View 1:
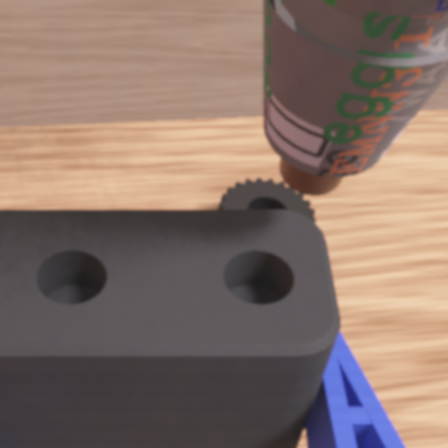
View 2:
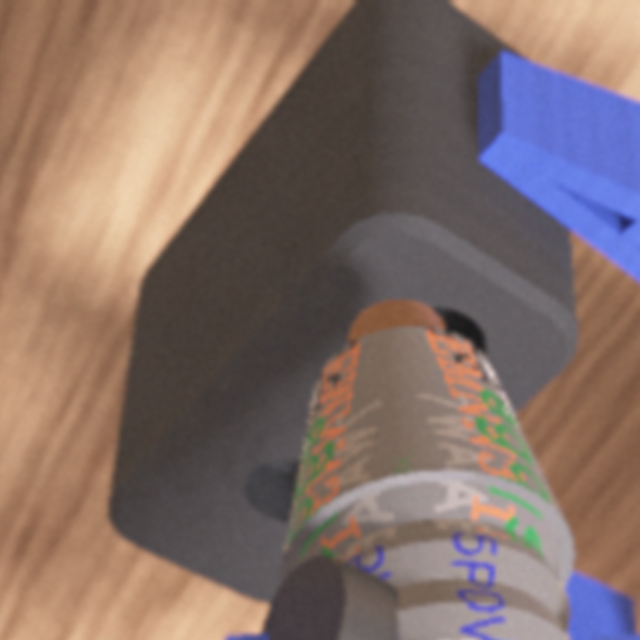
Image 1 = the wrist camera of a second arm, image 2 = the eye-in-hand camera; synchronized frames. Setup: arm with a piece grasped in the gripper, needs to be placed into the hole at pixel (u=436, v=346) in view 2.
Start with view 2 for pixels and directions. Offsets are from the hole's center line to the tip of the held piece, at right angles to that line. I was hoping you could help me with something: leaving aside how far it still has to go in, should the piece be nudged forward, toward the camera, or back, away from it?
back
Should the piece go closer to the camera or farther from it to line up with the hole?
Farther
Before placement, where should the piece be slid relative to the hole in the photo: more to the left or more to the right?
It should be slid more to the right.
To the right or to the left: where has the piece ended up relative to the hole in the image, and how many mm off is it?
To the left, 4 mm
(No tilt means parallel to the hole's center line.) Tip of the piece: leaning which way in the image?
Left
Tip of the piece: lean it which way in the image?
Right
